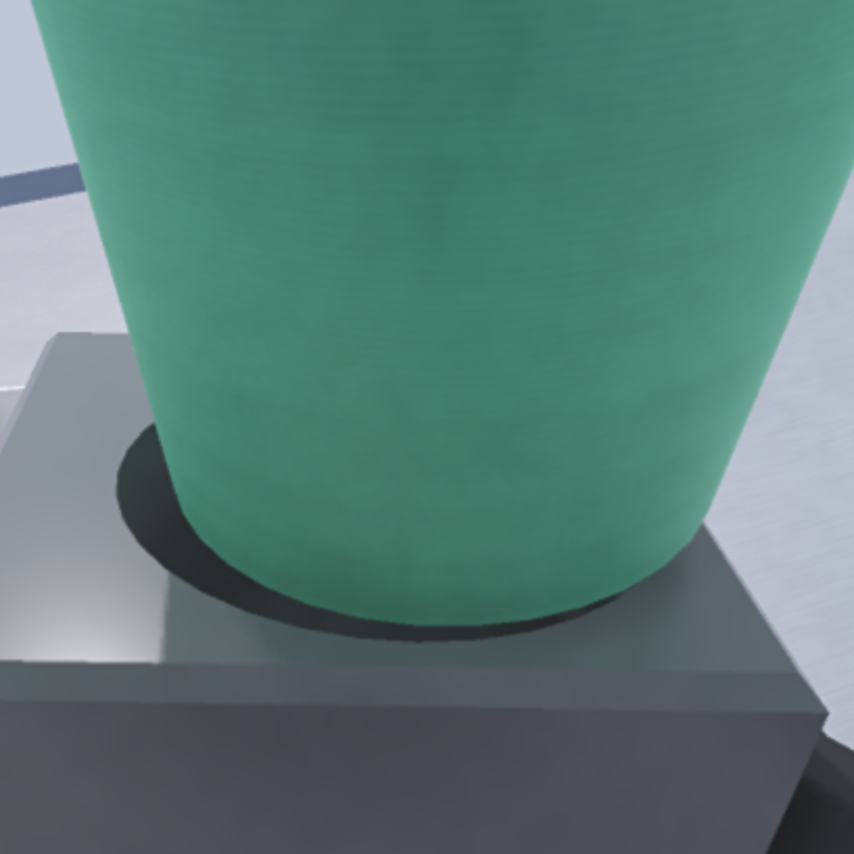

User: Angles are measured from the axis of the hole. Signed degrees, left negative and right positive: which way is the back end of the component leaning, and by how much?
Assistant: -4°

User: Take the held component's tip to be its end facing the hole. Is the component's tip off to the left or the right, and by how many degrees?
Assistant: The right, 4°

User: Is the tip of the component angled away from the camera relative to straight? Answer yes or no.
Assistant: yes

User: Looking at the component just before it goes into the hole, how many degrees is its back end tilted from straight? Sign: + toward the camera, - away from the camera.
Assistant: +7°

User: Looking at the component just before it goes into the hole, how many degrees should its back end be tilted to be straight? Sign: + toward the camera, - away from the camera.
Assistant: -7°

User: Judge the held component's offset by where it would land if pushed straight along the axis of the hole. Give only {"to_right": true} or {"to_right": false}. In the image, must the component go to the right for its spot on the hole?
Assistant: {"to_right": false}
